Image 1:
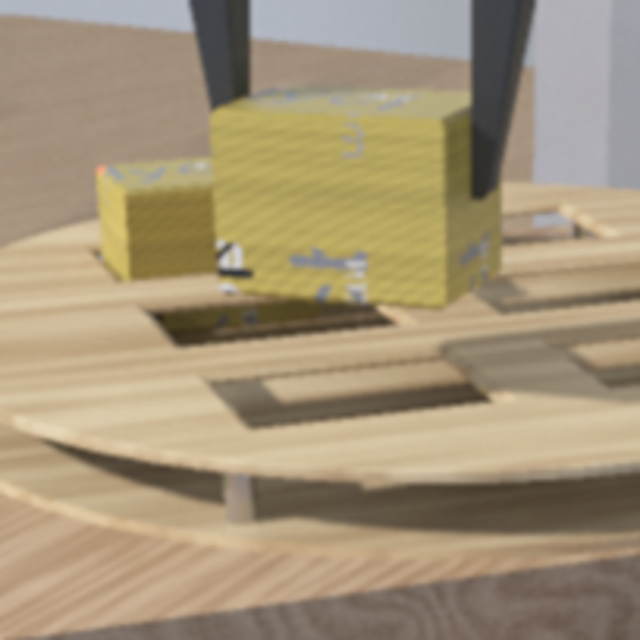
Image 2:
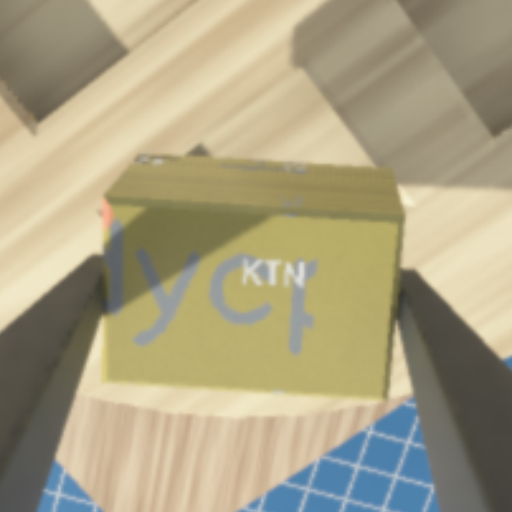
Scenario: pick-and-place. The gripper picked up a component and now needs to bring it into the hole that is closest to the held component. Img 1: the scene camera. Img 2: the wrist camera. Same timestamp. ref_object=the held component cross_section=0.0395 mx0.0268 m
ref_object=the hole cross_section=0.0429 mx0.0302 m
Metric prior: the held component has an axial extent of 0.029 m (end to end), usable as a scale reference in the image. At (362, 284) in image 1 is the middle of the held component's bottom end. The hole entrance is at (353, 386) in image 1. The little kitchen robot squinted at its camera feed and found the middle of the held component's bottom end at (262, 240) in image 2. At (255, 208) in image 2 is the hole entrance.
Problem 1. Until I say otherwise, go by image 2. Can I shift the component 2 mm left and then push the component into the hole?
Not yet. Roll the component 40° counterclockwise, as seen from its rear end. Then make that move, and push it straight in.
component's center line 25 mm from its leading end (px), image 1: (358, 129)
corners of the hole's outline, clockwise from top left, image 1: (208, 375), (443, 350), (504, 398), (254, 426)
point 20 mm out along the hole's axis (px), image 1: (350, 269)
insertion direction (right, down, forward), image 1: [0.01, 0.90, 0.43]
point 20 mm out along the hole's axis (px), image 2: (248, 242)
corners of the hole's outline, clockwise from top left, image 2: (107, 212), (301, 68), (403, 205), (212, 337)
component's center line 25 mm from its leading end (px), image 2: (251, 292)
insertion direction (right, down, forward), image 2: [0.02, -0.29, 0.96]
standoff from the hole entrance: 18 mm
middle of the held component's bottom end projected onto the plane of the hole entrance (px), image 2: (267, 210)
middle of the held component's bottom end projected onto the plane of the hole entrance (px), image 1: (364, 388)

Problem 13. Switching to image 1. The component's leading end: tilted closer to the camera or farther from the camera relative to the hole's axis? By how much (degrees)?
closer, 1°

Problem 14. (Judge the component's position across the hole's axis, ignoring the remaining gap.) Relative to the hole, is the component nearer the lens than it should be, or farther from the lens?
Nearer
